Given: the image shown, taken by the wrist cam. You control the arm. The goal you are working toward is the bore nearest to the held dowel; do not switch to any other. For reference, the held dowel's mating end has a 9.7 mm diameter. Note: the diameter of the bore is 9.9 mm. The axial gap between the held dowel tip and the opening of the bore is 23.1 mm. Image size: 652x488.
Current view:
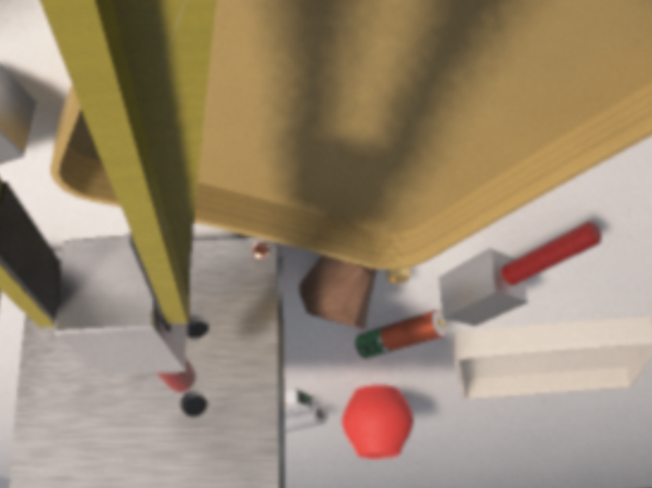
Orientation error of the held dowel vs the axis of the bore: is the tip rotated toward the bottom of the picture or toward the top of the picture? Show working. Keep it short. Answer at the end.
Tip at (181, 378)
50 mm back along its center line: (142, 328)
If it were straight, that would be at (143, 317)
The difference has a component of 10.6 px toward the bottom of the picture
At about 3.94 px/mm, that's 10.6 / 3.94 = 2.7 mm
Its rear end leans asin(2.7 / 50) = 3° that way, so its tip points toward the top of the picture
So: up
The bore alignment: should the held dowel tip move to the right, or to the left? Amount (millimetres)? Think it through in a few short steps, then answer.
Tip at (181, 378), bore at (194, 403)
Gap along the axis ≈ 23.1 mm
Pushed straight in, it lands at (193, 397)
Its miss has a component of 0.5 px to the left
Scale that way ≈ 2.86 px/mm
Offset = 0.5 / 2.86 = 0.2 mm
So: 0.2 mm right
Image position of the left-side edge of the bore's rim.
(179, 403)
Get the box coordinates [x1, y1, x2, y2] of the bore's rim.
[180, 389, 208, 417]
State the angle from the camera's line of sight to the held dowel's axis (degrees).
17
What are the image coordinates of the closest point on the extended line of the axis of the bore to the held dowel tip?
(181, 384)
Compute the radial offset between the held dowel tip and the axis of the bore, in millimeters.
2.2
